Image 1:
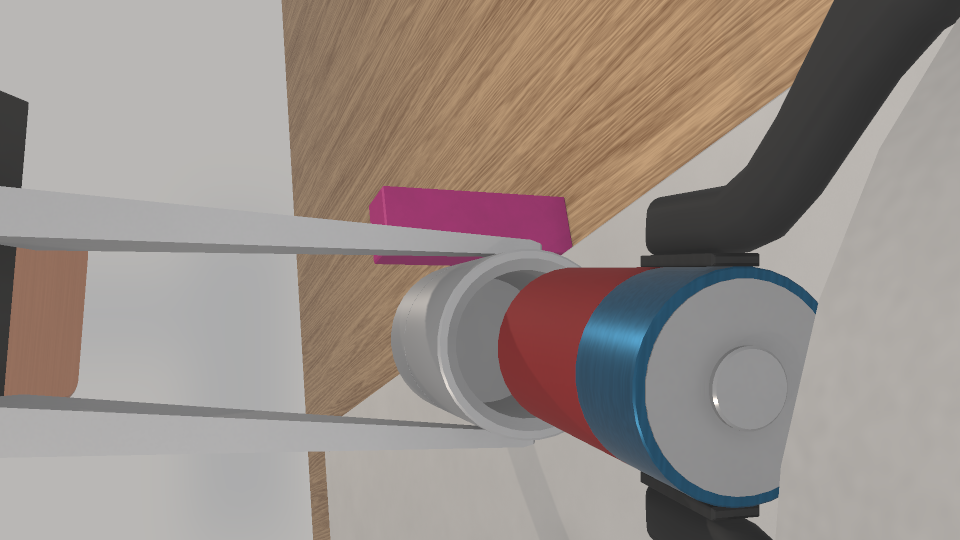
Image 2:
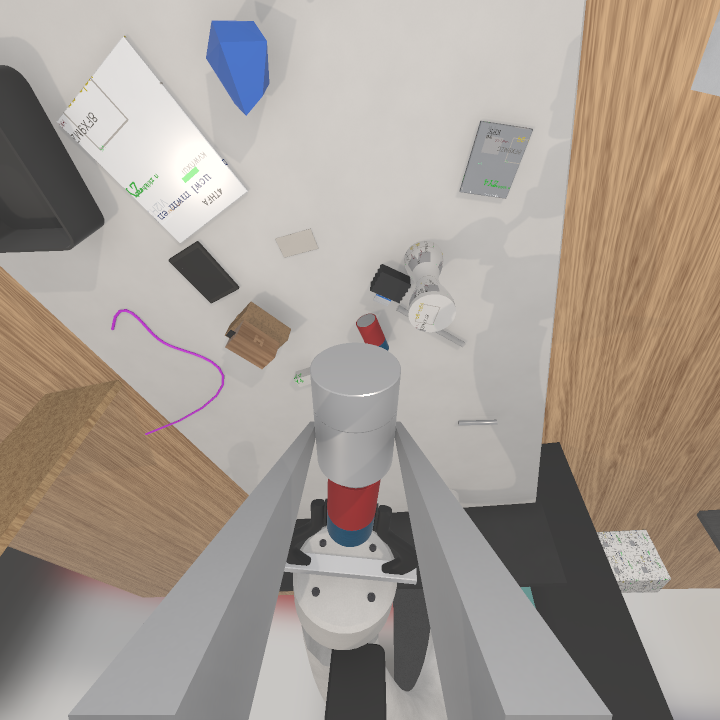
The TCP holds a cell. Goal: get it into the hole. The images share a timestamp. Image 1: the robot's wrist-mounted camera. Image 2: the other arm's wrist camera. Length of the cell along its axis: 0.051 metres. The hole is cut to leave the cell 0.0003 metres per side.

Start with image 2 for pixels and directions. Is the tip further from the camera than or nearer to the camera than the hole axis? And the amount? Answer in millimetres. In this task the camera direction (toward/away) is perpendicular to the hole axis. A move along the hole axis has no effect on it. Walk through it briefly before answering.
Image 2: tip at (355, 466), hole at (355, 455)
Image 1: tip at (572, 346), hole at (531, 344)
Let g be the gap along the axis, d the offset away from image 2's camera, and s the offset to the right in image 2
s ≈ 0.1 mm
In image 2 it looks 5.2 mm out along the axis: 0.64 g - 0.77 d = 5.2
In image 1 it looks 6.8 mm out along the axis: 0.32 g + 0.95 d - 0.04 s = 6.8
Solving: g = 11.9 mm, d = 3.1 mm
So: 3.1 mm further
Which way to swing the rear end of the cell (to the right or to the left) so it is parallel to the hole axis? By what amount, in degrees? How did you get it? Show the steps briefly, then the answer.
Tip at (355, 466)
50 mm back along its center line: (349, 524)
If it were straight, that would be at (354, 524)
The difference has a component of 4.9 px to the left
At about 1.78 px/mm, that's 4.9 / 1.78 = 2.8 mm
Its rear end leans asin(2.8 / 50) = 3° that way, so its tip points to the right
So: 3° right
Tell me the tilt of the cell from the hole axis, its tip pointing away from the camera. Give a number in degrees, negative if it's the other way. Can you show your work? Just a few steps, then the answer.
Tip at (355, 466)
50 mm back along its center line: (349, 524)
If it were straight, that would be at (354, 524)
The difference has a component of 0.3 px further from the camera
At about 1.7 px/mm, that's 0.3 / 1.7 = 0.2 mm
Its rear end leans asin(0.2 / 50) = 0° that way
So: 0
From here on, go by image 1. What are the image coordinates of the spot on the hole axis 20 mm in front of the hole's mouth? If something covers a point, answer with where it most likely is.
(573, 347)
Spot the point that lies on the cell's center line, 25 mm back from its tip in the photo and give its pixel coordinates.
(640, 362)
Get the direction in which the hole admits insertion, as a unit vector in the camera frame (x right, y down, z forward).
[-0.26, 0.06, 0.96]
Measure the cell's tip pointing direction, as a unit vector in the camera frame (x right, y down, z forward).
[-0.26, 0.00, 0.96]
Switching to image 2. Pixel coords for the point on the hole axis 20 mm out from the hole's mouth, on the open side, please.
(354, 482)
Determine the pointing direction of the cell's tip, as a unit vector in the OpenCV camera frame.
[0.07, -0.82, -0.57]
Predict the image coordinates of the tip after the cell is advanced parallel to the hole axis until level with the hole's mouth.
(355, 450)
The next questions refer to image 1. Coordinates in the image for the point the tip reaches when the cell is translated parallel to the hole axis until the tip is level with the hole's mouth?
(548, 344)
